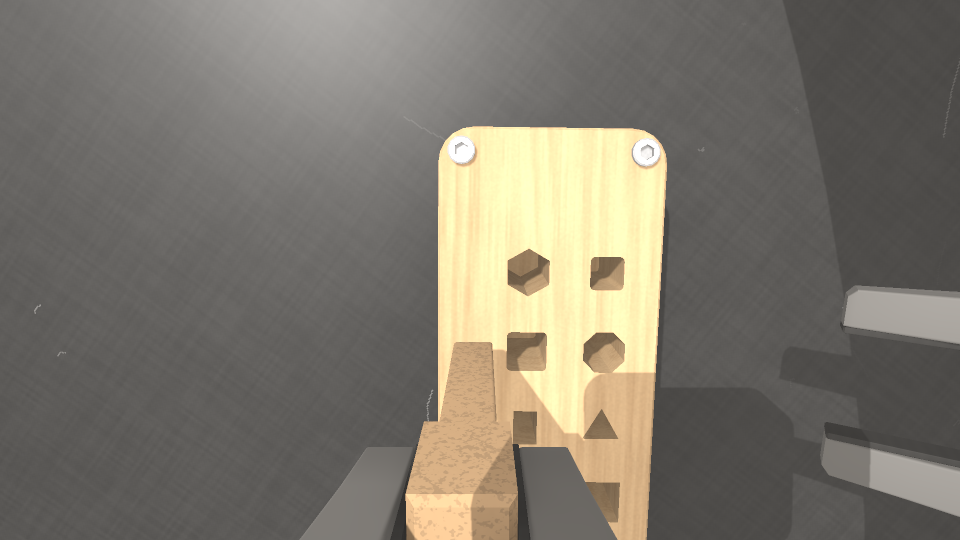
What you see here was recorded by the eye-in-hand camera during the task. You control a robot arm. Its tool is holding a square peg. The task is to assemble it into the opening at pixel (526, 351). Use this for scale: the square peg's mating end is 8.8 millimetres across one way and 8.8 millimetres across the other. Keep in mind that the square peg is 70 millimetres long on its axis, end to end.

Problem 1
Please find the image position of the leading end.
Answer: (473, 360)
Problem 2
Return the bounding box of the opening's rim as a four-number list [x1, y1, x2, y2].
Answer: [506, 332, 547, 371]
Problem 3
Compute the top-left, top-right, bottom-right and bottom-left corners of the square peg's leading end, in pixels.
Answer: (453, 341), (492, 341), (492, 379), (454, 379)
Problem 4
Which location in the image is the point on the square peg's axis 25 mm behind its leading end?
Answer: (470, 400)
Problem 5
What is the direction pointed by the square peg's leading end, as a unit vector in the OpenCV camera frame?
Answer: [-0.01, -0.14, 0.99]
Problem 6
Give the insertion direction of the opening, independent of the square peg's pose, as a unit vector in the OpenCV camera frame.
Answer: [0.00, -0.14, 0.99]
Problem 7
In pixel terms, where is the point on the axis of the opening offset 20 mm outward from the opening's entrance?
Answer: (533, 378)
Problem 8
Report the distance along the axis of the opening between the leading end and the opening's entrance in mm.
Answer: 10.4 mm
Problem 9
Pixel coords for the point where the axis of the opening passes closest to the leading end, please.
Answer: (529, 364)
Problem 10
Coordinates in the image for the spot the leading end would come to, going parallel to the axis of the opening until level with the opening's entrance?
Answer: (474, 348)
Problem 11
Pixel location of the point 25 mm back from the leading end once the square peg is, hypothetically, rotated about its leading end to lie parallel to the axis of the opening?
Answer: (470, 400)
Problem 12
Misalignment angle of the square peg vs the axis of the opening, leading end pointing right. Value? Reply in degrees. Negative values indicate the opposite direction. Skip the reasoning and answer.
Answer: -0.3
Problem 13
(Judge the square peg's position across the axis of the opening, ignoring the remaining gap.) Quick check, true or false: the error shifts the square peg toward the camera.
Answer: True
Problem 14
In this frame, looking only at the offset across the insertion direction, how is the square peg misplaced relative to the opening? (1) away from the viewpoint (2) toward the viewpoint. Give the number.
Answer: 2
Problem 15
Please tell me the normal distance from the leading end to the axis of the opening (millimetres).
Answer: 13.0 mm
